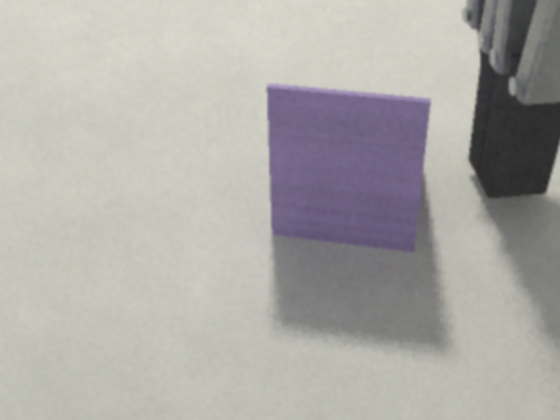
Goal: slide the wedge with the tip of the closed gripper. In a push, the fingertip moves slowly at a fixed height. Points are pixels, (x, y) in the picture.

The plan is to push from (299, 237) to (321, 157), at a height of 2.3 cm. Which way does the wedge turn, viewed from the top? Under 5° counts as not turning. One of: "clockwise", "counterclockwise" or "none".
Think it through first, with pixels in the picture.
In the picture, it goes mostly up.
The center of mass is at (350, 164). Projected to the push's height, it's at (351, 148).
The push's line passes left of the center of mass.
Pushing up, left of the center of mass, turns it clockwise.
Answer: clockwise
